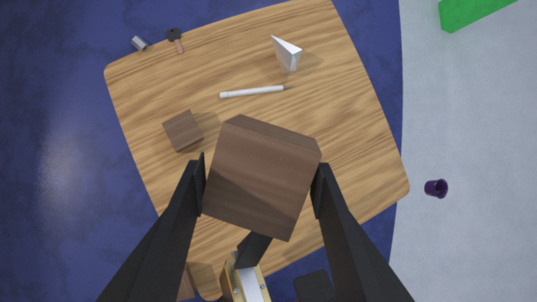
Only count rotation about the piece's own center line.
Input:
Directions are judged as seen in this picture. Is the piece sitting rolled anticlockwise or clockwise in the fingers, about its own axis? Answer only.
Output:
Clockwise
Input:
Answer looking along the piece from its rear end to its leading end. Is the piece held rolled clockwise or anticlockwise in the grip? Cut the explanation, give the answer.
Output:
Clockwise
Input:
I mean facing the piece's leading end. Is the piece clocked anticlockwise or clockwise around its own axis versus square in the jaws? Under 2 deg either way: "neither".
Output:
Anticlockwise
